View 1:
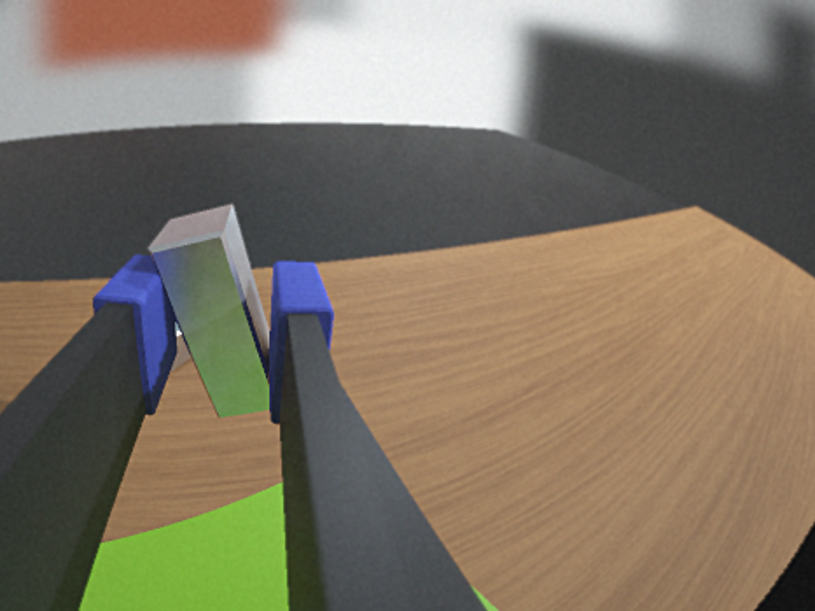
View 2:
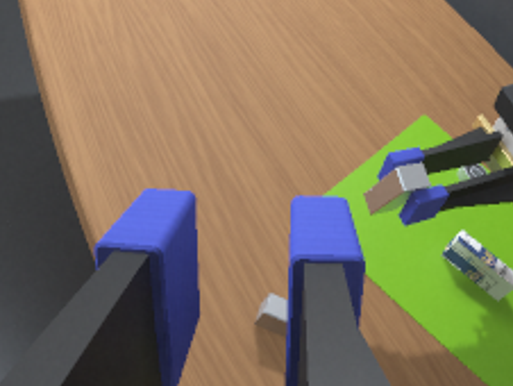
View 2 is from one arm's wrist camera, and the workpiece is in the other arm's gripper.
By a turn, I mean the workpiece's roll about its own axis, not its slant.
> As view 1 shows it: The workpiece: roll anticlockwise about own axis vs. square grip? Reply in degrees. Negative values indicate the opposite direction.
16
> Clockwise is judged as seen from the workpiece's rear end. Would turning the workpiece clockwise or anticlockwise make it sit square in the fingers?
Clockwise
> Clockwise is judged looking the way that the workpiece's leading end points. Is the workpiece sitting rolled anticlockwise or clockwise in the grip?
Anticlockwise
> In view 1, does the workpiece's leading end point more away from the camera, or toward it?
Away
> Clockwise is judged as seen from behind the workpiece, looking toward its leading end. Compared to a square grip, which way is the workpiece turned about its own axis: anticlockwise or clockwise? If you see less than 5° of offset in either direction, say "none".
Anticlockwise
